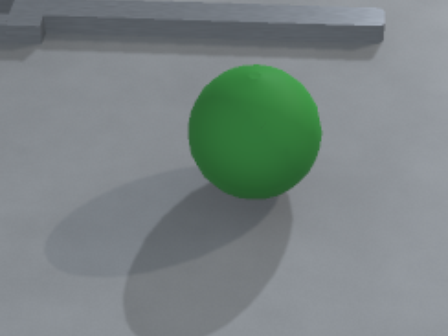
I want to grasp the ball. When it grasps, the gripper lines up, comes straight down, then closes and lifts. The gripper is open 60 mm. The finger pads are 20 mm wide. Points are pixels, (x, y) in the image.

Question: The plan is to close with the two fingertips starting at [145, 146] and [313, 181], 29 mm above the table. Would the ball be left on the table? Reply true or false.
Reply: true
